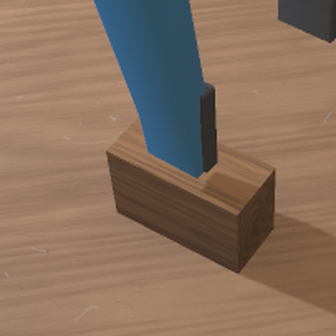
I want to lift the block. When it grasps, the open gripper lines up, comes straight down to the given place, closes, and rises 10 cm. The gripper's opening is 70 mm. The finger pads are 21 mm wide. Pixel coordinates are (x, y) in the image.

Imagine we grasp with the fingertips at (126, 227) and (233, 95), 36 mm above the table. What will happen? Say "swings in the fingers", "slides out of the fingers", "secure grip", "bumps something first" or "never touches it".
never touches it
